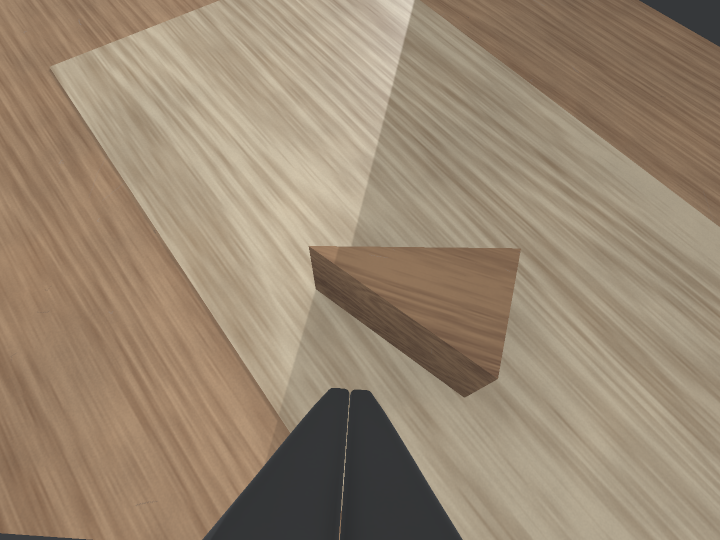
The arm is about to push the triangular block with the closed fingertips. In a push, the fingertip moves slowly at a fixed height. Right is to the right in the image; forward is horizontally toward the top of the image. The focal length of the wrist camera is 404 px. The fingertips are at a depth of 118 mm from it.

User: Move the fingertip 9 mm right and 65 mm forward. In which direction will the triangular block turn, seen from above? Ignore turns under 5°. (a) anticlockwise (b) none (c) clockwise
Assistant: c
